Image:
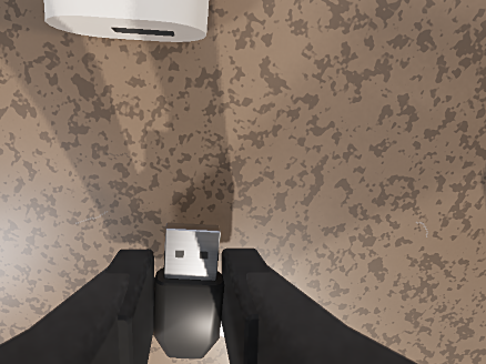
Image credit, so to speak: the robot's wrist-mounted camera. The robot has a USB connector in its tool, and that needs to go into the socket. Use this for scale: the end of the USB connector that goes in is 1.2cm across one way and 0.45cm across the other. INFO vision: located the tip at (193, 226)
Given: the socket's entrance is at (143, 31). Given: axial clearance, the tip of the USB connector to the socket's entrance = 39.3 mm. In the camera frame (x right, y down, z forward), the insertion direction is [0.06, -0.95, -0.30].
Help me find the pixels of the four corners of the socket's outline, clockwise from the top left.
(110, 26), (173, 31), (174, 36), (115, 32)

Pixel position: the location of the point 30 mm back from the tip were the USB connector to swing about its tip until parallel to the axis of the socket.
(185, 340)

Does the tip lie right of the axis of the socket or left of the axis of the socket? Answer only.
Right

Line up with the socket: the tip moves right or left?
Left

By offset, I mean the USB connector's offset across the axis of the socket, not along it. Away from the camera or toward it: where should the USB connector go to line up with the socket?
Away from it

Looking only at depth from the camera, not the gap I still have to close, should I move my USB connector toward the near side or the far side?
Toward the far side.
